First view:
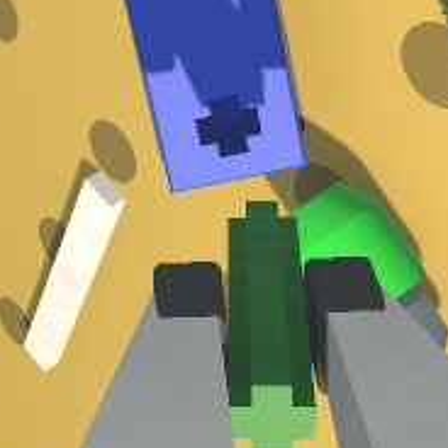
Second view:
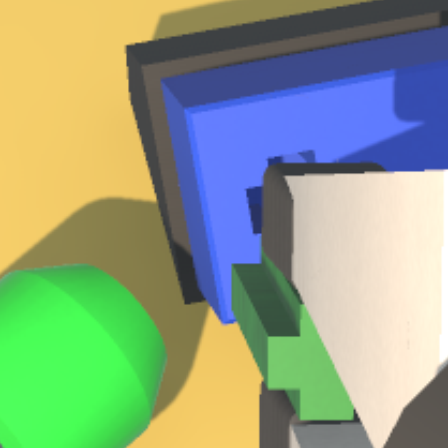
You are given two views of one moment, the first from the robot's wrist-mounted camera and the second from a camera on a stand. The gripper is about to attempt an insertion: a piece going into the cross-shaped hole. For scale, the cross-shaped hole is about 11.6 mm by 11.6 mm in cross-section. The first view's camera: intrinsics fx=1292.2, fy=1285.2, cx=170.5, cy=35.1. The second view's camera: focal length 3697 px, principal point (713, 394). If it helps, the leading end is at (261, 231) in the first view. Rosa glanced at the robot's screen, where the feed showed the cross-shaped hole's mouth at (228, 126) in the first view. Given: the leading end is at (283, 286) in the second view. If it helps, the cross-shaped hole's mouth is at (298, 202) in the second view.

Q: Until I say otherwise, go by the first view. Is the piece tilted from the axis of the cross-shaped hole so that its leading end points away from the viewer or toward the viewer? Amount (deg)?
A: Toward, 4°
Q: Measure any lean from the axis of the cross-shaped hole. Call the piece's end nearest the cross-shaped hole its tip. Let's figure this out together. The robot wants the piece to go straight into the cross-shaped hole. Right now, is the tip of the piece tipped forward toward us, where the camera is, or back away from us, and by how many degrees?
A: Forward toward us, 4 degrees.
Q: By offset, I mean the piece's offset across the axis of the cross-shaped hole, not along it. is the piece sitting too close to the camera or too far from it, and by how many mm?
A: too far from the camera, 7.0 mm
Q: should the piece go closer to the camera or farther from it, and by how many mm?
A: closer to the camera, 7.0 mm
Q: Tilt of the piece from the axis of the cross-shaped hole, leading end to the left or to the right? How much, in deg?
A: Right, 4°
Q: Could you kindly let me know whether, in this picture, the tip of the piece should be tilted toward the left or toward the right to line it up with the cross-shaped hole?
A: The tip should be tilted toward the left.
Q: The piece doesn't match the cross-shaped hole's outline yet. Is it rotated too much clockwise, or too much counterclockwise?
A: It's rotated too much clockwise.
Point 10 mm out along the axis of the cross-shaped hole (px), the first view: (232, 147)
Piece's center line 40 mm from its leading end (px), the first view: (269, 383)
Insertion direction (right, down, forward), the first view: [-0.02, -0.30, 0.95]
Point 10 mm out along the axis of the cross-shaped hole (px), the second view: (313, 219)
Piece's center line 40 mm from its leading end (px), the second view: (318, 348)
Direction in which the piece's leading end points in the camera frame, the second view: [-0.20, -0.18, 0.96]
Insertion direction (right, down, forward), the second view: [-0.27, -0.24, 0.93]
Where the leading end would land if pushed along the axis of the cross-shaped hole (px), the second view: (242, 231)
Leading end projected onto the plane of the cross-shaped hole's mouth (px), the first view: (247, 158)
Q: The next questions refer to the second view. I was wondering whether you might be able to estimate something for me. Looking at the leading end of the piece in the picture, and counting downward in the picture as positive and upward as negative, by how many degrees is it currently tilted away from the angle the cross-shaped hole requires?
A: +4°
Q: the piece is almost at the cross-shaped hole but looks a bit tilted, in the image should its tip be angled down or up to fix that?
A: its tip should be angled up.
